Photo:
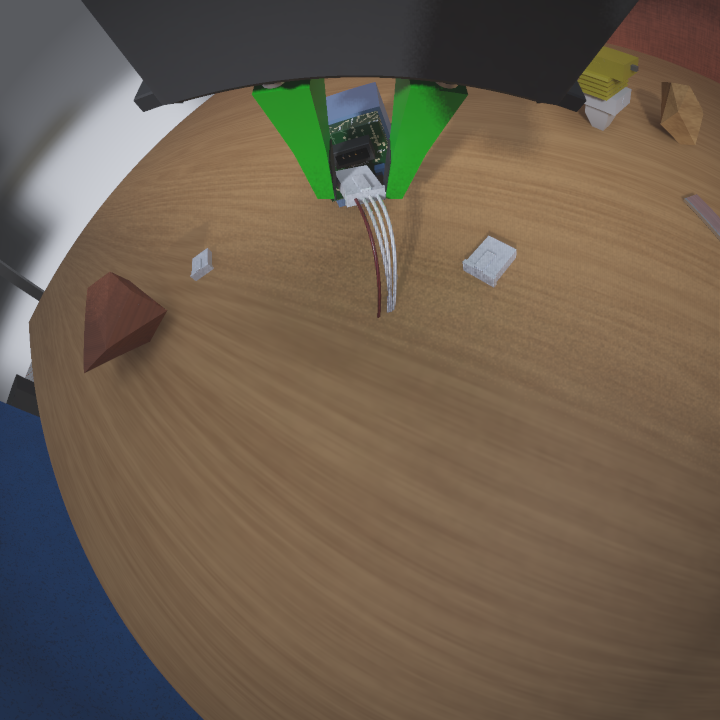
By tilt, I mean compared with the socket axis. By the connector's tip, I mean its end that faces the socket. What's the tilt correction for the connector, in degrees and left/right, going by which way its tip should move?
19° right
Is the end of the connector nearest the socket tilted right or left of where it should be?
left
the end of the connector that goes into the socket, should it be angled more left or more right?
right
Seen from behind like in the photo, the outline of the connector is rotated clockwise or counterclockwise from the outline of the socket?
clockwise
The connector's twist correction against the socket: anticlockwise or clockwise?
The twist correction is anticlockwise.
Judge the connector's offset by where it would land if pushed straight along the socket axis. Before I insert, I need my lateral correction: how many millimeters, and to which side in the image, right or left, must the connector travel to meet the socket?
0.8 mm, right
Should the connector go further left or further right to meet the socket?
right
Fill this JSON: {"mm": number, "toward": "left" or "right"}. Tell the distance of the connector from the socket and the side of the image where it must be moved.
{"mm": 0.8, "toward": "right"}
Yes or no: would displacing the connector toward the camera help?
Yes
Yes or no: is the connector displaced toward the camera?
No
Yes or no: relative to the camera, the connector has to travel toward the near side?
Yes
